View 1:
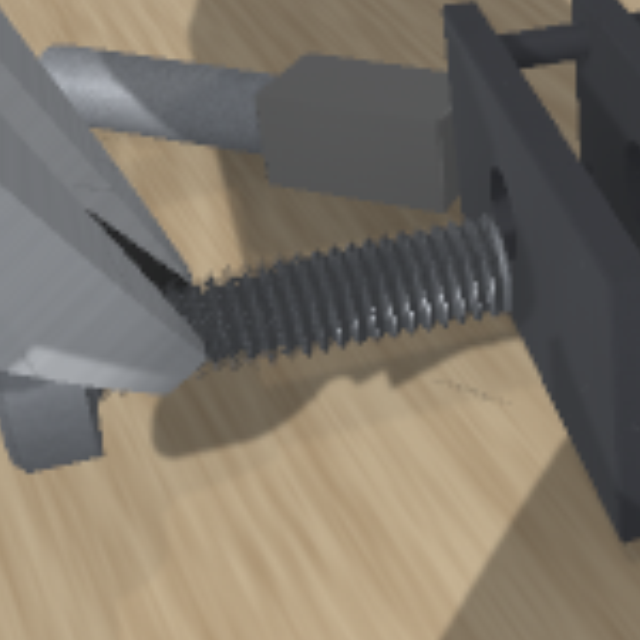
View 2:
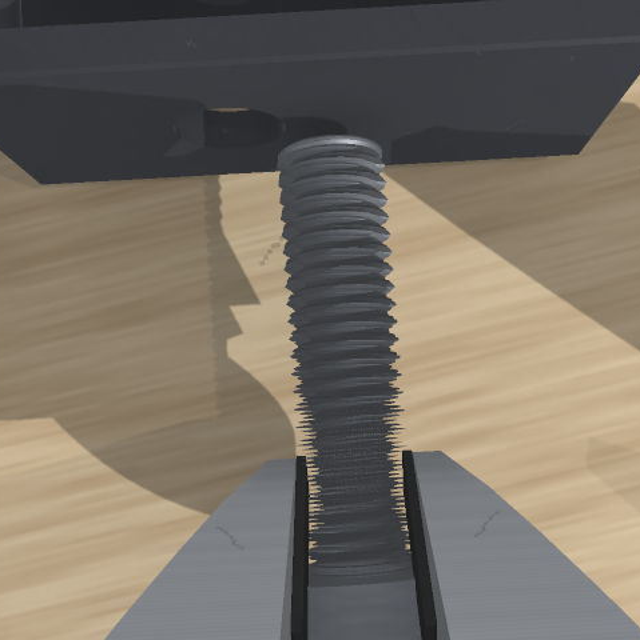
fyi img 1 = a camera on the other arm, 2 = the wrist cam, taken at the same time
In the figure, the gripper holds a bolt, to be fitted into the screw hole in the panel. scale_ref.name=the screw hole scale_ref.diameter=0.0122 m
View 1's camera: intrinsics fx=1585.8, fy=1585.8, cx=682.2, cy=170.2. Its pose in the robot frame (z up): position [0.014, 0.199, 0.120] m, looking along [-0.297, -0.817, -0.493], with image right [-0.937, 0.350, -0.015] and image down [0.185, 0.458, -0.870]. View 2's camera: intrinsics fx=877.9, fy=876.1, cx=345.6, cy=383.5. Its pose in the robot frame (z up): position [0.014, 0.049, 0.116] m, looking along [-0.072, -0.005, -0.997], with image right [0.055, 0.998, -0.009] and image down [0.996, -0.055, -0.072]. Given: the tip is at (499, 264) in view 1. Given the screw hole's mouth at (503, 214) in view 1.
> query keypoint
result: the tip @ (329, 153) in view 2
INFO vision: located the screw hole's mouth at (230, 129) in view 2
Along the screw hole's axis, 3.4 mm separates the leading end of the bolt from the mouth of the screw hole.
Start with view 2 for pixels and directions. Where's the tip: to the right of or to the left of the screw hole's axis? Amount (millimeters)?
10.8 mm right

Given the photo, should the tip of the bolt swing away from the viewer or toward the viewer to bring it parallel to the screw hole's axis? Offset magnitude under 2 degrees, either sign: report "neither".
neither

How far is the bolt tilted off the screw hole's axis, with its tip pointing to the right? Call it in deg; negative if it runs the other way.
-1

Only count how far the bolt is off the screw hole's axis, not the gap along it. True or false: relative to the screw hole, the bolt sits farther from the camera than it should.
False
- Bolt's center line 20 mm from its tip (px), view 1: (323, 300)
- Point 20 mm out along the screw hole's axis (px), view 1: (337, 247)
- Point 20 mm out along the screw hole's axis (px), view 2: (238, 308)
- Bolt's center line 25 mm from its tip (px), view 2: (346, 378)
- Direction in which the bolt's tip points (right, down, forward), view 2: [-0.08, -0.99, 0.09]
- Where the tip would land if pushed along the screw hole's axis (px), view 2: (328, 123)
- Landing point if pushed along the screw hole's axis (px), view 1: (527, 258)
